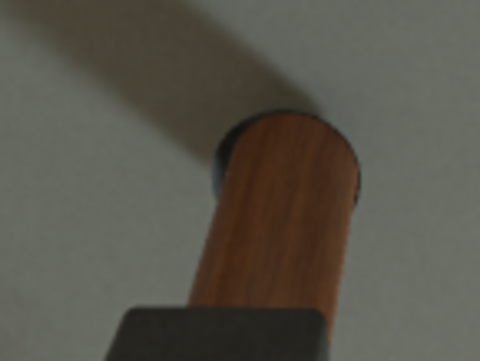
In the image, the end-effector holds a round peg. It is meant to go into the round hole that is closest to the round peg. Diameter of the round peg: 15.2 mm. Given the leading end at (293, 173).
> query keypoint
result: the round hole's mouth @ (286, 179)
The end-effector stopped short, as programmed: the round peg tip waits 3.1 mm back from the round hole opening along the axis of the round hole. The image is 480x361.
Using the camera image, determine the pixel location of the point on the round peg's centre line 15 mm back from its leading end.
(280, 231)

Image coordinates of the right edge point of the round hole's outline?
(360, 185)

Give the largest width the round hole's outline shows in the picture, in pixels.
151

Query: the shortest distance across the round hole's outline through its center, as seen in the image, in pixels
135

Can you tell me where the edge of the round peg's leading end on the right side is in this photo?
(357, 180)

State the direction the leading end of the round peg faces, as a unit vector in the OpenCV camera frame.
[-0.01, -0.59, 0.81]

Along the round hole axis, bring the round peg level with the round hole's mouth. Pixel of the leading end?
(294, 162)

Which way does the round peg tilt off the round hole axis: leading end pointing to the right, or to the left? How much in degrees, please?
4° right

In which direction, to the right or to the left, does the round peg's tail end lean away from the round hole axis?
Left

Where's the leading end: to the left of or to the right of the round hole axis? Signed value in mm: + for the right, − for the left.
+0.9

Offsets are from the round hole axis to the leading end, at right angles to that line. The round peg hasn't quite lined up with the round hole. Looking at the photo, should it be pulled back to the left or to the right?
It should be pulled back to the left.

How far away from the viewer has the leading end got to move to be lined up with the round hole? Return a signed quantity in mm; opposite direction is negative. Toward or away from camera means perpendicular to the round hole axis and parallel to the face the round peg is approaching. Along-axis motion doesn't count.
+2.3

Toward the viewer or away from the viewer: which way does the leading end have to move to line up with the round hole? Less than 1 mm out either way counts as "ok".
Away

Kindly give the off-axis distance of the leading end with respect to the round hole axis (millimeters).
2.5
